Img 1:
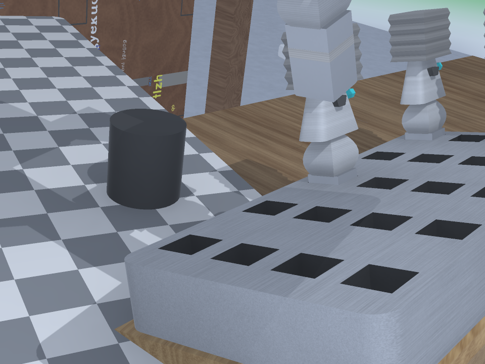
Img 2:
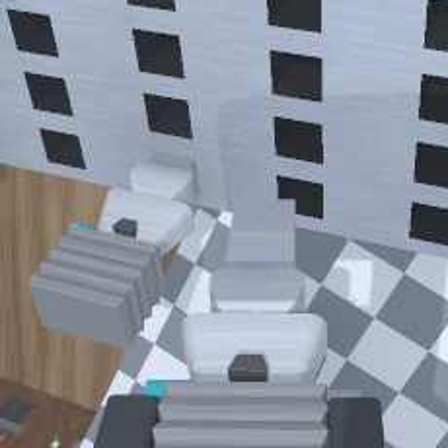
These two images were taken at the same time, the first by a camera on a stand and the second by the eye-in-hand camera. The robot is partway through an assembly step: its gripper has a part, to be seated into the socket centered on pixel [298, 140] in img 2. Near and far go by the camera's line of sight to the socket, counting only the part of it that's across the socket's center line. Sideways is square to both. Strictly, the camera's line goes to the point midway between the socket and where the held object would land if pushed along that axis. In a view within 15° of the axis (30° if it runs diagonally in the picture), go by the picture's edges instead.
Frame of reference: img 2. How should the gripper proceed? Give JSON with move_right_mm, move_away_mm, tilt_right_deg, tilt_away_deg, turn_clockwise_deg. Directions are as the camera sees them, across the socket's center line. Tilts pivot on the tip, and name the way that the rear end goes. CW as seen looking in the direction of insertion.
{"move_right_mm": -2.1, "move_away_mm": 10.6, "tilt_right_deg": -12, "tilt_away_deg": 15, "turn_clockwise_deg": 0}
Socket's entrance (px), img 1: (322, 214)
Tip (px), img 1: (326, 89)
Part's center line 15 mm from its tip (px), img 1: (320, 40)
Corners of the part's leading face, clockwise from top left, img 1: (296, 95), (319, 77), (355, 82), (333, 102)
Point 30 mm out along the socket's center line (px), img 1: (314, 120)
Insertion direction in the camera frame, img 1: [0.11, 0.97, 0.24]
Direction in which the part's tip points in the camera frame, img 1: [0.17, 0.83, 0.54]
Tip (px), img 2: (265, 222)
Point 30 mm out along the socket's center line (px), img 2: (259, 215)
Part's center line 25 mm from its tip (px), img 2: (258, 298)
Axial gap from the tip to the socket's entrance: 40.3 mm
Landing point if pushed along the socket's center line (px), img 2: (318, 117)
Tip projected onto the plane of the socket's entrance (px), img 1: (336, 222)

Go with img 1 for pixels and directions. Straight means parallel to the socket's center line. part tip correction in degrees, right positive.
-2

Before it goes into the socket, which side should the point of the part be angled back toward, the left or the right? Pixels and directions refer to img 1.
It should be angled back toward the left.
